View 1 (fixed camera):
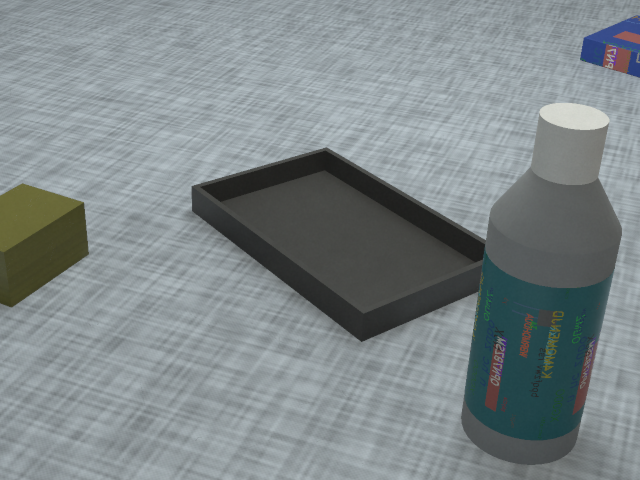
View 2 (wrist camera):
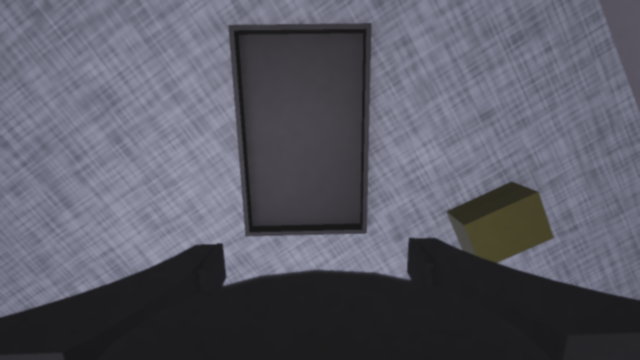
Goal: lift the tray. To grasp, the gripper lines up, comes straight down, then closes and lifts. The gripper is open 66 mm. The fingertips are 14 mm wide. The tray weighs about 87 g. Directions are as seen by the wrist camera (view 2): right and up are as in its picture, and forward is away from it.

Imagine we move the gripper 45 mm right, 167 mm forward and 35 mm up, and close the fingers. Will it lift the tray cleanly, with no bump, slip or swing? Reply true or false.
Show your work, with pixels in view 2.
Open fingertips: [332, 173] and [404, 171]
Their height above the table: 10 mm
Way in: clear.
The fingers overlap it by 9 mm from their tips.
Width at the pads: 4 mm
Once gripped, the pads press on it head-on.
Weight: about 87 g
Center of mass: [303, 136], 64 mm horizontally from the middle of where it's gripped
The pads can hold that.
Answer: true

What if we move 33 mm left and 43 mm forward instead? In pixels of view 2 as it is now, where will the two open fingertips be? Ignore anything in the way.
[187, 237] and [318, 233]

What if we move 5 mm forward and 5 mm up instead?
[229, 242] and [403, 237]
